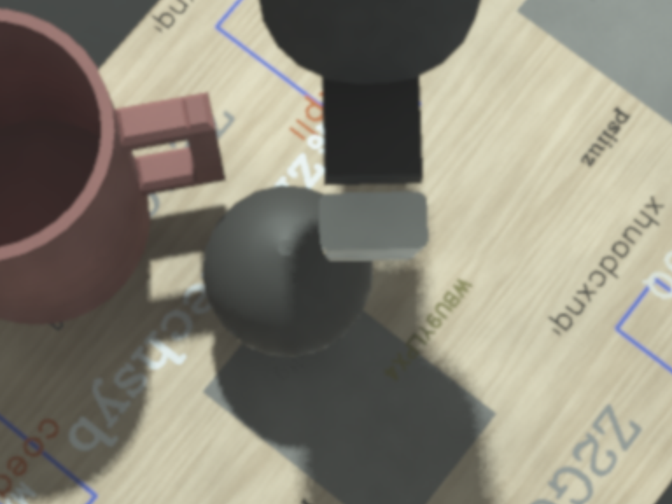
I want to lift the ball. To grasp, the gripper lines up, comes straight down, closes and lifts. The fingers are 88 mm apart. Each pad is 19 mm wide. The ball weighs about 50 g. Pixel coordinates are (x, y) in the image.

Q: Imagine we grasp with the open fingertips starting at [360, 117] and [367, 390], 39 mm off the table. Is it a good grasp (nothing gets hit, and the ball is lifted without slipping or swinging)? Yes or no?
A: No
